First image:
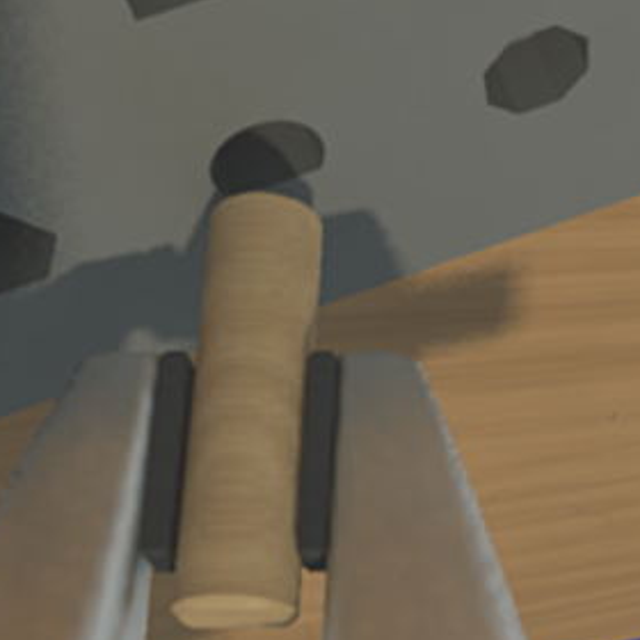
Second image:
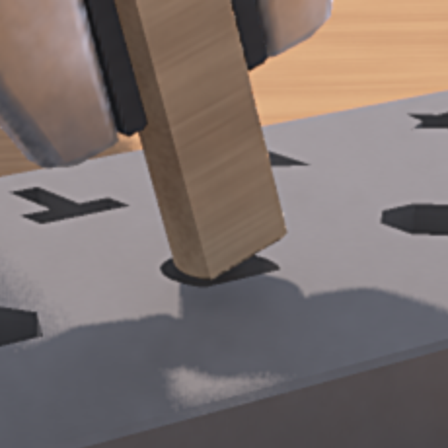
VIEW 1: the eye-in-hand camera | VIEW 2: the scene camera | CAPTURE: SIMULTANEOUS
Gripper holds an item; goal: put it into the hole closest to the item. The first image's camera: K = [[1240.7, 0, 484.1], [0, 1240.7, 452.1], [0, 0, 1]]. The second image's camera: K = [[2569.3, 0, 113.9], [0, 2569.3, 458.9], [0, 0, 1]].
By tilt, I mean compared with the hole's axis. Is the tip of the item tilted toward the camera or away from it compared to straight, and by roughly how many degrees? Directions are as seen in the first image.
Toward the camera, 2°

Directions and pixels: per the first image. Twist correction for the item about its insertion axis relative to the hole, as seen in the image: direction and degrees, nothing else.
counterclockwise 5°

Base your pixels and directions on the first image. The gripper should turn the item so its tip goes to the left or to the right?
So the tip goes to the left.

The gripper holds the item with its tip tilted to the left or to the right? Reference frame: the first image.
The tip is tilted to the right.

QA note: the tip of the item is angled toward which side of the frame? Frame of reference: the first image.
Right

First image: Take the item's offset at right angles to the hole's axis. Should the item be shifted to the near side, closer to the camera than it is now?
Yes

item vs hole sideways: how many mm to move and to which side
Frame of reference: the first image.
2 mm, right

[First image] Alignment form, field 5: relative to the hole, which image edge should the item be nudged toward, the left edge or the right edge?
Right edge

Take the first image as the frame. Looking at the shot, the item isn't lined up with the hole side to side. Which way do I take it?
Right
